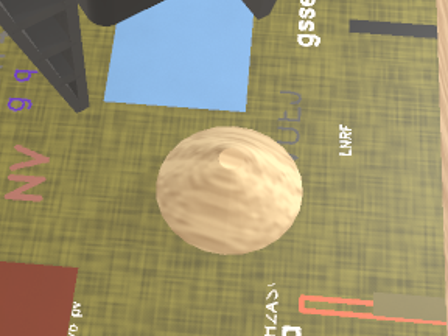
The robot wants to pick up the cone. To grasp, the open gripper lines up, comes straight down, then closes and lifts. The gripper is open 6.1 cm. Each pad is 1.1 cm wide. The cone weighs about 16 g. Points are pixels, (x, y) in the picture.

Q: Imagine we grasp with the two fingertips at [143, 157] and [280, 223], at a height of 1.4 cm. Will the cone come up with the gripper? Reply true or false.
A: false
